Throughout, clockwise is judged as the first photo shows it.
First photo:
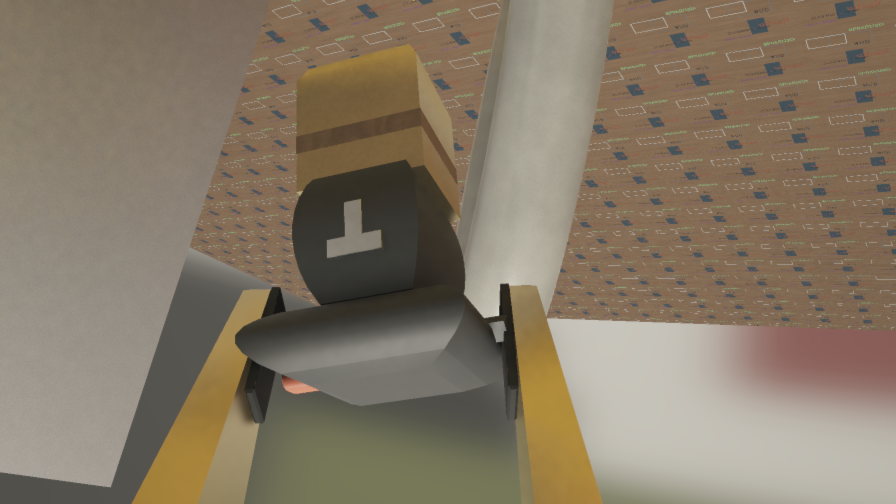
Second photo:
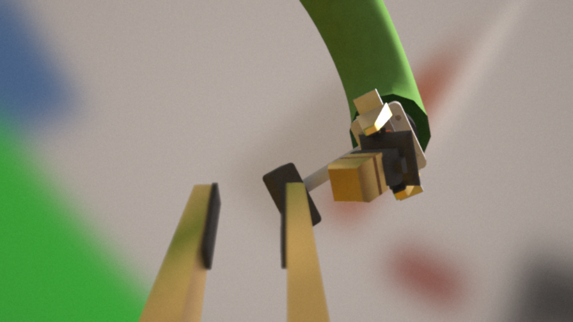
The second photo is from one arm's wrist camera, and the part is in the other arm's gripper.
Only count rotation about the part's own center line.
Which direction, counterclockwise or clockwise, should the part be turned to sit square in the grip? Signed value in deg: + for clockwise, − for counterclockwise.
15
